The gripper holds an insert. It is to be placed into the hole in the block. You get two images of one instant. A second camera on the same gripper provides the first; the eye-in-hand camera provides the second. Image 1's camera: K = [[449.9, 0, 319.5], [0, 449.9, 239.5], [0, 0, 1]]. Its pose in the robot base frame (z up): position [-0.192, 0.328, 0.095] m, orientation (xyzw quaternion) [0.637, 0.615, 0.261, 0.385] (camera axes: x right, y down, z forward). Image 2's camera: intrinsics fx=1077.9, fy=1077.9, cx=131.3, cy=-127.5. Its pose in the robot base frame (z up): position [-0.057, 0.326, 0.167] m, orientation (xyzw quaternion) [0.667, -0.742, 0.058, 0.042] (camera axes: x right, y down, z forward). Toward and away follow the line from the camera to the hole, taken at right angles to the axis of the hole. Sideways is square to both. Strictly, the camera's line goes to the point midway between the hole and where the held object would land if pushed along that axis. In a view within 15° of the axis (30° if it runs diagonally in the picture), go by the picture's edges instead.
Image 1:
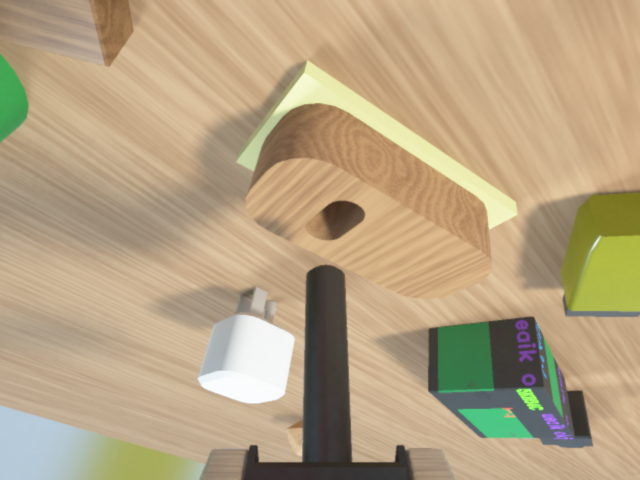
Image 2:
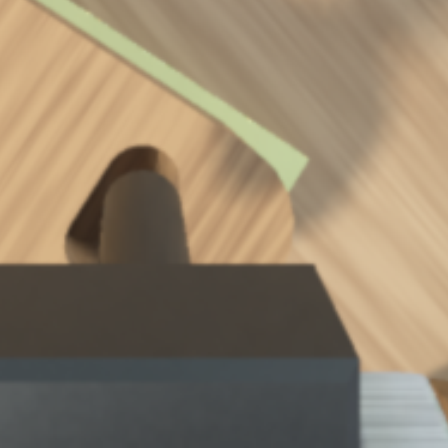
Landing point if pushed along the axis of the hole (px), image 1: (334, 224)
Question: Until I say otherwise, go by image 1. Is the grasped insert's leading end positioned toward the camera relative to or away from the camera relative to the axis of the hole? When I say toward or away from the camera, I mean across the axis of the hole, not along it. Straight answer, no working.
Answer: Away
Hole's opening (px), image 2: (122, 213)
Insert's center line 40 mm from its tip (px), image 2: (148, 414)
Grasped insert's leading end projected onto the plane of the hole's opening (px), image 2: (122, 204)
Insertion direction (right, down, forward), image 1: [0.14, -0.81, 0.57]
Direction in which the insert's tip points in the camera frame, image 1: [0.00, -0.81, 0.59]
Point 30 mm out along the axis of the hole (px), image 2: (160, 294)
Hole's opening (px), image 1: (334, 221)
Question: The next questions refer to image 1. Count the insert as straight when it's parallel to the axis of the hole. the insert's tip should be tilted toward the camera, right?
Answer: yes
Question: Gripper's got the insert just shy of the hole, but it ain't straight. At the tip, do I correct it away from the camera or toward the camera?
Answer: Toward
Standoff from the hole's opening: 0.0177 m
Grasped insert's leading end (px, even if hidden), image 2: (142, 246)
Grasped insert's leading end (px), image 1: (325, 282)
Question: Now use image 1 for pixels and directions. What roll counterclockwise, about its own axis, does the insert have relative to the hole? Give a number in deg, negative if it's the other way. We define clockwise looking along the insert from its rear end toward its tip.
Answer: 33.7
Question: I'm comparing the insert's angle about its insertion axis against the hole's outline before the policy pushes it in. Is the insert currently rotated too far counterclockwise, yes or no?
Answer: Yes.
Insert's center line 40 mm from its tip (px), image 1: (326, 465)
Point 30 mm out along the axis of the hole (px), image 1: (318, 327)
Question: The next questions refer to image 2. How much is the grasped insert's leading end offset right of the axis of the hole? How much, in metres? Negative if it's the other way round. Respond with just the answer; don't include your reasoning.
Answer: 0.0005
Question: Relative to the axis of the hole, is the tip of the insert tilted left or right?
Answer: Right
